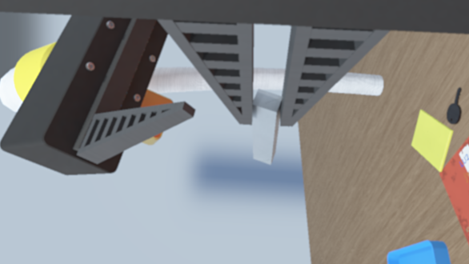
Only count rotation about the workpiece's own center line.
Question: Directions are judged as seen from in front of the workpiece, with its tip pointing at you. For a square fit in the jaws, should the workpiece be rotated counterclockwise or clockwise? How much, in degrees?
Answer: Clockwise, 18 degrees
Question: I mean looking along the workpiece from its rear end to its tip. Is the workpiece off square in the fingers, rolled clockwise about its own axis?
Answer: Yes
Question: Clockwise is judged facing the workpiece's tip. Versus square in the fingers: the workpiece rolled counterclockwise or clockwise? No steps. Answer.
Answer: Counterclockwise
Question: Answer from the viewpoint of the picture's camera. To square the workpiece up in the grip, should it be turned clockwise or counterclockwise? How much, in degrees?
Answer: Counterclockwise, 18 degrees
